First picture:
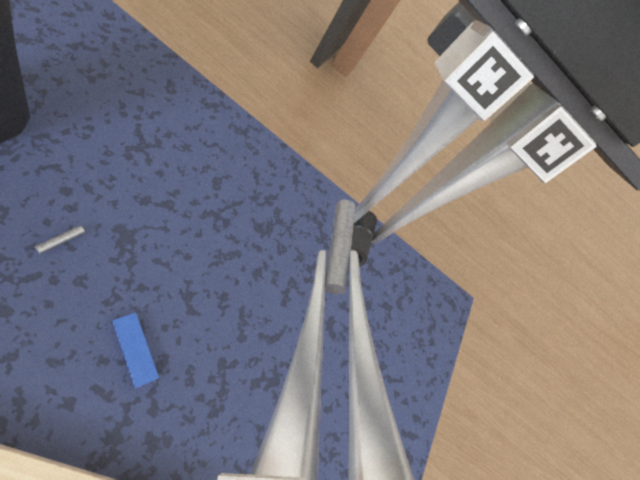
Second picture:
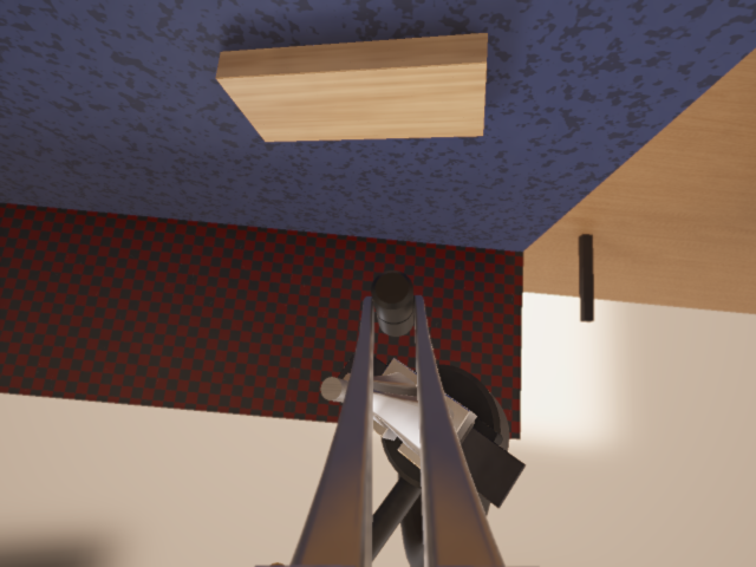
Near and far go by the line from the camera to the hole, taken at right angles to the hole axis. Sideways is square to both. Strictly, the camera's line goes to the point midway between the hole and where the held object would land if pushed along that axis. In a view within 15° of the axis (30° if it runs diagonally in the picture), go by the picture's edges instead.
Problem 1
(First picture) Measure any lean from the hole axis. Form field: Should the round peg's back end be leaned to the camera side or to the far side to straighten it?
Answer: The back end should be leaned 11° to the camera side.
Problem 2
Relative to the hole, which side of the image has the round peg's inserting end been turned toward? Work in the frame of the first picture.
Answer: Left
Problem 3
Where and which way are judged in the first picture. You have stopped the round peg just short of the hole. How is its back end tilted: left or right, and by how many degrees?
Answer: Right, 10°
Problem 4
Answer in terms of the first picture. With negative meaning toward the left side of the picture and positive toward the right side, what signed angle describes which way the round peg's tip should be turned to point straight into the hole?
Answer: +10°
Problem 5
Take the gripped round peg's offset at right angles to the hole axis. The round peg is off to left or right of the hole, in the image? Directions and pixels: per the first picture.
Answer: Left
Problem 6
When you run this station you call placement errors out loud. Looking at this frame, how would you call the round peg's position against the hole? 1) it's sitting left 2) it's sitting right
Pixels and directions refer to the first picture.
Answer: 1
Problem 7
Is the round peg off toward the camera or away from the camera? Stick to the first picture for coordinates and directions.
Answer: toward the camera
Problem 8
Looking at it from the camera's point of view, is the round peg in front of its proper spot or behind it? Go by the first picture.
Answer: front
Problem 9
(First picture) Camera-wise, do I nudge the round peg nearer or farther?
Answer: farther
